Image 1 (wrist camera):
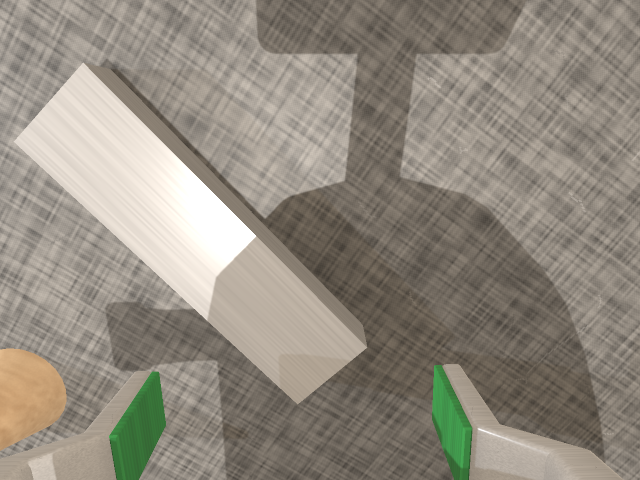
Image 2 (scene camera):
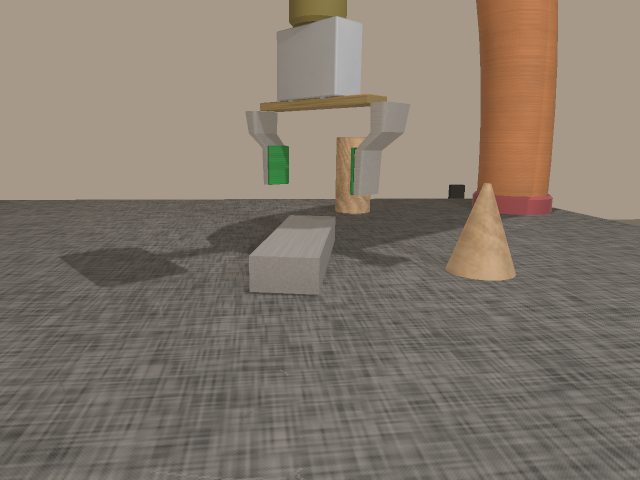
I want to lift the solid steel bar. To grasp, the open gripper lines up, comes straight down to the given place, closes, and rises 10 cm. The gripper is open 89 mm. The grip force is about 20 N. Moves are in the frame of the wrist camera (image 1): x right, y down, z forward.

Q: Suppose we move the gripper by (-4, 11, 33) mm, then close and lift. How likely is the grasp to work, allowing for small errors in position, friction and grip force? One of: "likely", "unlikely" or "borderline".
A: unlikely
